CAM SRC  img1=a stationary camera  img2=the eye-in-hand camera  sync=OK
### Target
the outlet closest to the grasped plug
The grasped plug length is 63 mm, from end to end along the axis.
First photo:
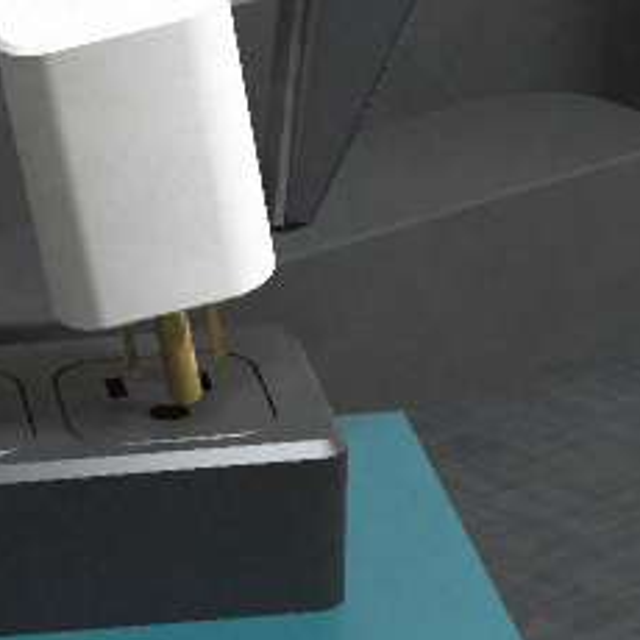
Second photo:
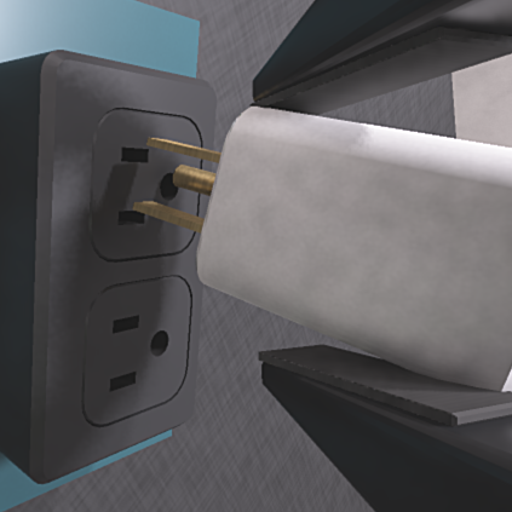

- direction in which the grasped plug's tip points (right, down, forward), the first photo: [0.23, 0.72, 0.65]
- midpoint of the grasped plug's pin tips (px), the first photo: (181, 377)
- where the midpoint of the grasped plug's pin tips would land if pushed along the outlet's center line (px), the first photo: (181, 396)
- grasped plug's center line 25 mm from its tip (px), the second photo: (278, 207)
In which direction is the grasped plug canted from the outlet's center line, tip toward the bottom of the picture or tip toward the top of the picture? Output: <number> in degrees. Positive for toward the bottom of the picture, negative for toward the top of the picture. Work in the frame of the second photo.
-10
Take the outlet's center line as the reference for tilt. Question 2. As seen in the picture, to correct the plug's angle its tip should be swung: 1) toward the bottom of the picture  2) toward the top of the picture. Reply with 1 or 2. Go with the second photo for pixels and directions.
1
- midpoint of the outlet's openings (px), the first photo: (163, 397)
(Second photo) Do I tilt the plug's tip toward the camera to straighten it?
No.
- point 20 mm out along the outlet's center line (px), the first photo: (162, 267)
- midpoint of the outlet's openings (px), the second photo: (150, 186)
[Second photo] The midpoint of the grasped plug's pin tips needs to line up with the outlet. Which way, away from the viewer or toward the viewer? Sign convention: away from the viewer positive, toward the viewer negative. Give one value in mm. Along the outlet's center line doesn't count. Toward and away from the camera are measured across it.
0.0
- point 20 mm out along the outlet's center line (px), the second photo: (231, 193)
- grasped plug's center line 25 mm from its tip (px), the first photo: (151, 229)
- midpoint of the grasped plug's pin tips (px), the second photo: (162, 174)
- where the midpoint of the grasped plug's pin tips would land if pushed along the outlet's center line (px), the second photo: (151, 173)
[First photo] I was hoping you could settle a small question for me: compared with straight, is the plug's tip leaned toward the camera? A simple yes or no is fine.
No
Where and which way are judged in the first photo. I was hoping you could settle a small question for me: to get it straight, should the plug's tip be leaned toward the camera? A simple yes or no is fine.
Yes
